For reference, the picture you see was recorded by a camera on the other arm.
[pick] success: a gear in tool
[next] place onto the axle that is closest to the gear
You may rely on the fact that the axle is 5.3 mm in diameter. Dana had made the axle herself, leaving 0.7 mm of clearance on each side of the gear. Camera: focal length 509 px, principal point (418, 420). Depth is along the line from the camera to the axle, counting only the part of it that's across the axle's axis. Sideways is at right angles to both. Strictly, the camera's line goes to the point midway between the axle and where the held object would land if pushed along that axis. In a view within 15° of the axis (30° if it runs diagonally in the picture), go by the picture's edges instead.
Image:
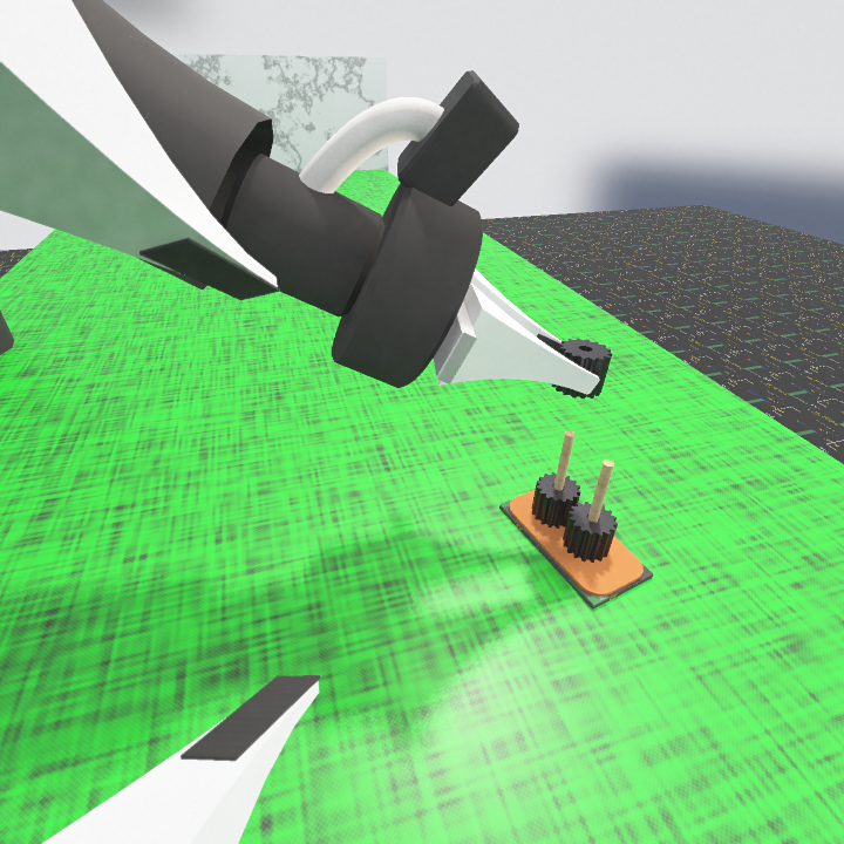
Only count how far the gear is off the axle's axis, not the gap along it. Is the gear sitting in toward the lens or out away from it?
out
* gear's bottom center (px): (575, 386)
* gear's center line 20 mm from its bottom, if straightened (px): (583, 351)
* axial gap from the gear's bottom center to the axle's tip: 27 mm
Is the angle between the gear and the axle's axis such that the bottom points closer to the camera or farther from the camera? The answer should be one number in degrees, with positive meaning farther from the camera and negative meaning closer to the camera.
-3
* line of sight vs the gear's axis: 64°
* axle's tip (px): (570, 433)
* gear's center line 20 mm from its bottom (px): (585, 350)
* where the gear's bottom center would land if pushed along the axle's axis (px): (566, 430)
